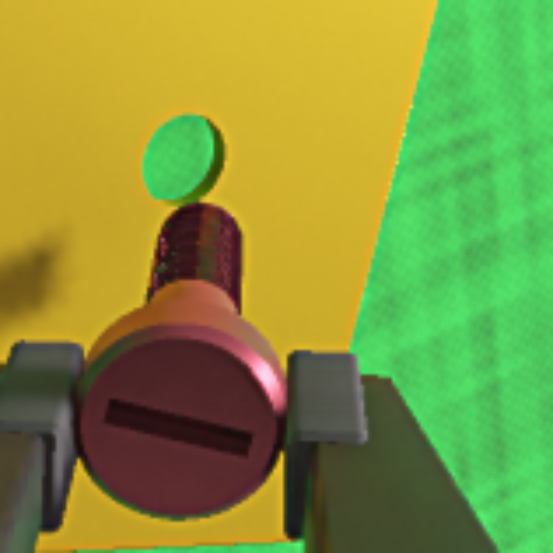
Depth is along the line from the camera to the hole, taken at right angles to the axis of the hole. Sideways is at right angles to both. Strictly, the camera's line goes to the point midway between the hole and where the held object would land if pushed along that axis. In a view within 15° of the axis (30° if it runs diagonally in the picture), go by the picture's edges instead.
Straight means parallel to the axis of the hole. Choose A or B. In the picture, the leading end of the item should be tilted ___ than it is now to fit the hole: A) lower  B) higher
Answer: A
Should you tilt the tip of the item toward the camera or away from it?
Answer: toward
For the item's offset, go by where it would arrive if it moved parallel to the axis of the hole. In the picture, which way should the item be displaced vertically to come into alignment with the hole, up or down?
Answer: Up
